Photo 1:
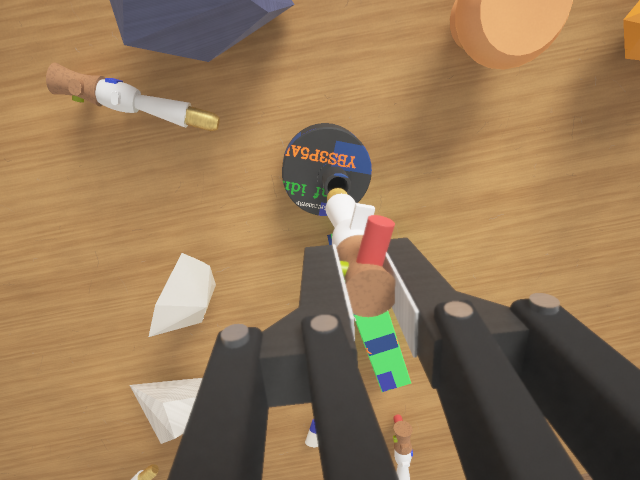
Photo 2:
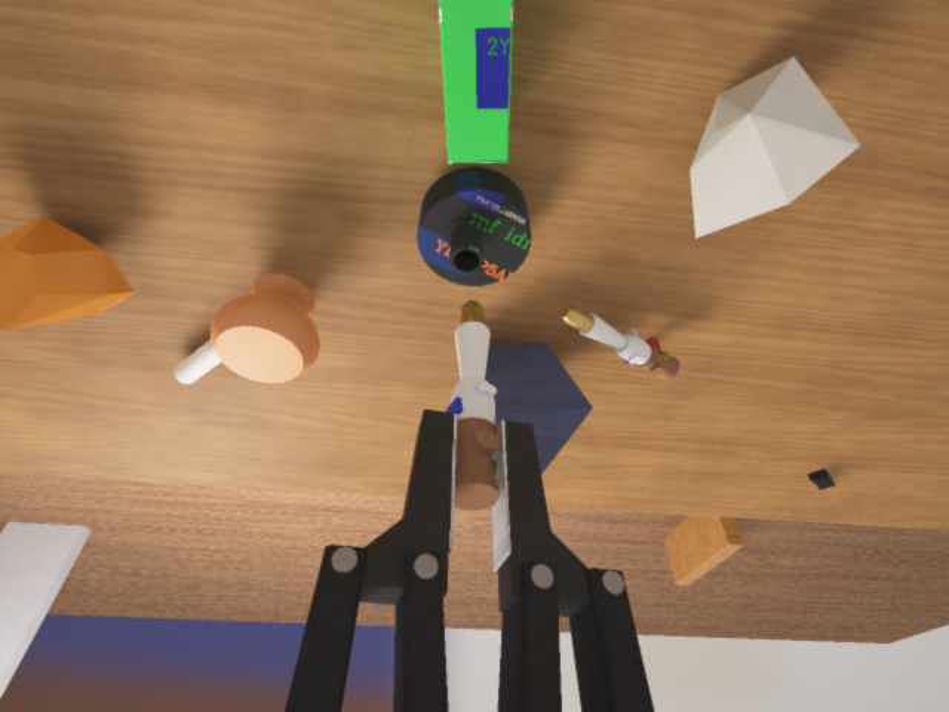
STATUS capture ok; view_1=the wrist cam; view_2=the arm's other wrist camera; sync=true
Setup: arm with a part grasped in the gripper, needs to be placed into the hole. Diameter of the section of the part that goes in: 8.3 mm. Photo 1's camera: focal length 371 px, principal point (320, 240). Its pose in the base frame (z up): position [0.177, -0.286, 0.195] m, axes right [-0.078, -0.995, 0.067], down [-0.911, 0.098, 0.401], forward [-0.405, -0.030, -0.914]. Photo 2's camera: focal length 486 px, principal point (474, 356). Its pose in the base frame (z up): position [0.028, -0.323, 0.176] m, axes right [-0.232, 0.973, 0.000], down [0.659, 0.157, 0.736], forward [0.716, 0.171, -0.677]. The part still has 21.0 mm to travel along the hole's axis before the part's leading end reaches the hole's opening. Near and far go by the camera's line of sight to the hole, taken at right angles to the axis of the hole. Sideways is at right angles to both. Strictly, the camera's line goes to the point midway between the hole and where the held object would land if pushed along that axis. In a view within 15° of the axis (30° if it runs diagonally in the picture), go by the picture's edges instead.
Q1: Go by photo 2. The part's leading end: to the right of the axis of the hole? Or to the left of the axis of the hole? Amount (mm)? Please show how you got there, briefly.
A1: Tip at (472, 306), hole at (466, 261)
Gap along the axis ≈ 21.0 mm
Pushed straight in, it lands at (472, 268)
Its miss has a component of 6.0 px to the right
Scale that way ≈ 2.78 px/mm
Offset = 6.0 / 2.78 = 2.2 mm
=> right, 2.2 mm
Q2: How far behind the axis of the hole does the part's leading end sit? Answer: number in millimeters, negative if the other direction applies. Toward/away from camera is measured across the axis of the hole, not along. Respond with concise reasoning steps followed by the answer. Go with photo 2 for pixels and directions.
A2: Photo 2: tip at (472, 306), hole at (466, 261)
Photo 1: tip at (336, 196), hole at (338, 187)
Let g be the gap along the axis, d the offset away from photo 2's camera, and s the offset to the right in photo 2
s ≈ 2.1 mm
In photo 2 it looks 14.8 mm out along the axis: 0.59 g + 0.81 d - 0.01 s = 14.8
In photo 1 it looks 3.1 mm out along the axis: 0.29 g - 0.95 d - 0.1 s = 3.1
Solving: g = 21.1 mm, d = 2.9 mm
=> 2.9
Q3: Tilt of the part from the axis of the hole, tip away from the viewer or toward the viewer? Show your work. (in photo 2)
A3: Tip at (472, 306)
50 mm back along its center line: (472, 430)
If it were straight, that would be at (471, 433)
The difference has a component of 3.2 px toward the viewer
At about 2.15 px/mm, that's 3.2 / 2.15 = 1.5 mm
Its tail end leans asin(1.5 / 50) = 2° that way, so its tip points away from the viewer
=> away
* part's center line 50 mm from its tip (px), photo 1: (357, 255)
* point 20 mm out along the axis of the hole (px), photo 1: (343, 200)
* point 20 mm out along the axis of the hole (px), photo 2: (466, 297)
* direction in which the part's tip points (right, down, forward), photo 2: [0.00, -0.72, 0.70]
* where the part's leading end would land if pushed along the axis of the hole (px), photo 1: (331, 182)
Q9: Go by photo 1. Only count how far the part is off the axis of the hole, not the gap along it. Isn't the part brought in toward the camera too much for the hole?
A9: Yes
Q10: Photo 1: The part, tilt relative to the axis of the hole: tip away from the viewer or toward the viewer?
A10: toward
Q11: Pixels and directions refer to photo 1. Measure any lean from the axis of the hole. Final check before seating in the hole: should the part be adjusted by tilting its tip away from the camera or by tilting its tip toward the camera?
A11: It should be adjusted by tilting its tip 2° away from the camera.
